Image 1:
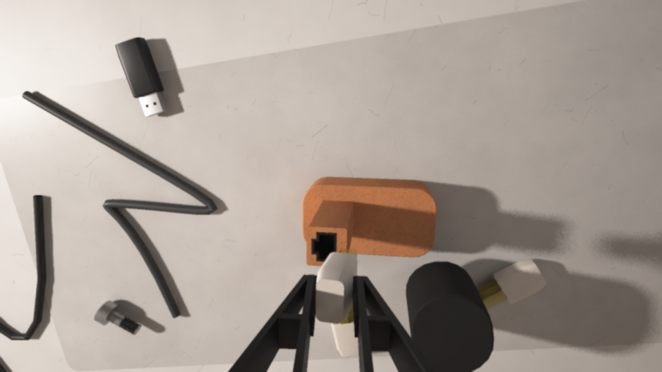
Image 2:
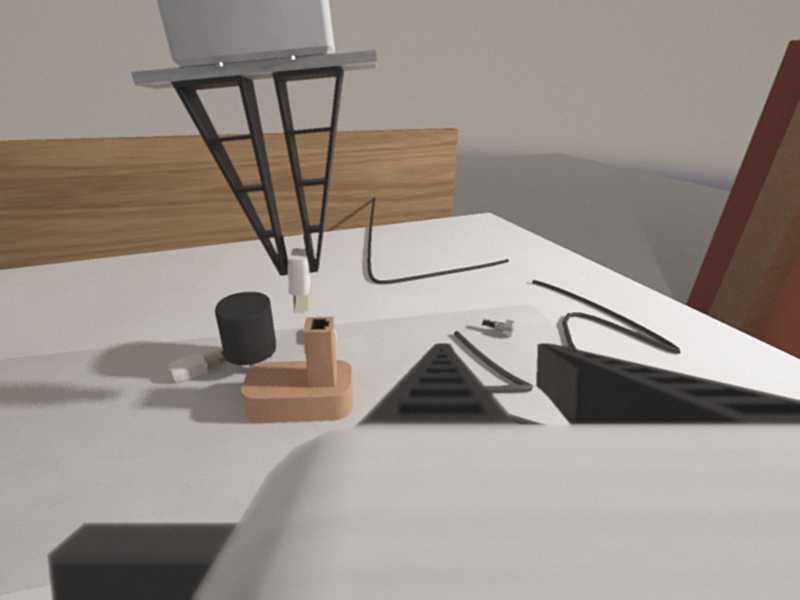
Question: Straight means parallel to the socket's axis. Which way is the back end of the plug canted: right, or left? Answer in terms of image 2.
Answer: It's canted right.
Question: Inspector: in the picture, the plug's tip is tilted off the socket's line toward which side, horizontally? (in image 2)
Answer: Left
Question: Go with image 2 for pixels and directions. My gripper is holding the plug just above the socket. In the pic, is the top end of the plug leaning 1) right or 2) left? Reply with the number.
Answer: 1
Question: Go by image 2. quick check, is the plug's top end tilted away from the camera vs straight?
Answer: no
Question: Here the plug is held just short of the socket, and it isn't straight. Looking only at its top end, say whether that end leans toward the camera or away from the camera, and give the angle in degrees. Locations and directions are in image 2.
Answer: Toward the camera, 5°
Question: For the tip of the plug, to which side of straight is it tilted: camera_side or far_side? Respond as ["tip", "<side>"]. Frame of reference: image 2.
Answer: ["tip", "far_side"]
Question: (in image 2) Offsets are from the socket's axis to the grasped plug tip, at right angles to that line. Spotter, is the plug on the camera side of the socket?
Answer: No
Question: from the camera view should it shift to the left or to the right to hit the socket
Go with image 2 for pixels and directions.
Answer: to the right
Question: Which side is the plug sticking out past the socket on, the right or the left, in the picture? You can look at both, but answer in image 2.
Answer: left
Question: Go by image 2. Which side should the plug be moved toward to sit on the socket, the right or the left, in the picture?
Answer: right
